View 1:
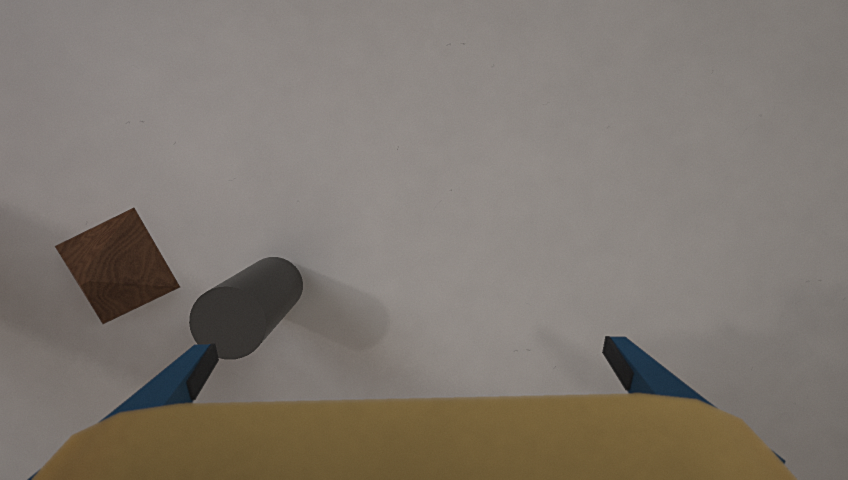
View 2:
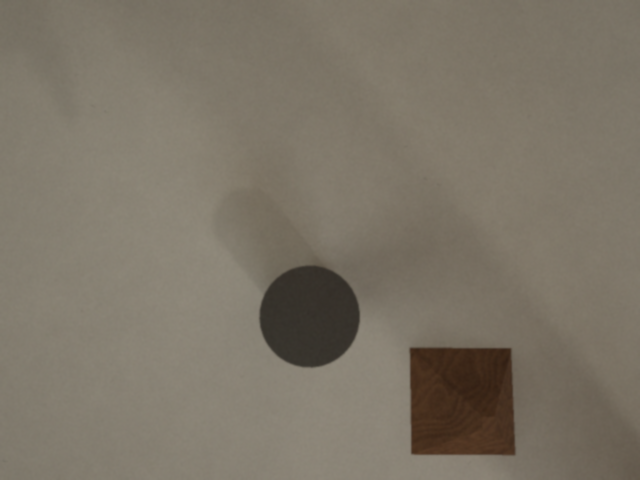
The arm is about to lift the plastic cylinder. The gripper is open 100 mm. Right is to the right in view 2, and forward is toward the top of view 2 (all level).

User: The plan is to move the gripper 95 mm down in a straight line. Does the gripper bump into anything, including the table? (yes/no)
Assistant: no
